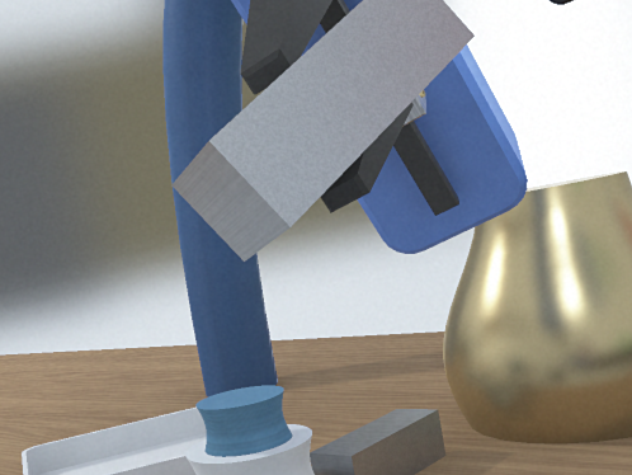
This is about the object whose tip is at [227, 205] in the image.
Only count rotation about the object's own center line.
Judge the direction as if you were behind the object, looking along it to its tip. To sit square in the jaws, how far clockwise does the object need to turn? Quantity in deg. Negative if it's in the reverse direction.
-16.4
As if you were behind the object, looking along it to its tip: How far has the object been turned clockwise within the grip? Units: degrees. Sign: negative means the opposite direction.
16.4
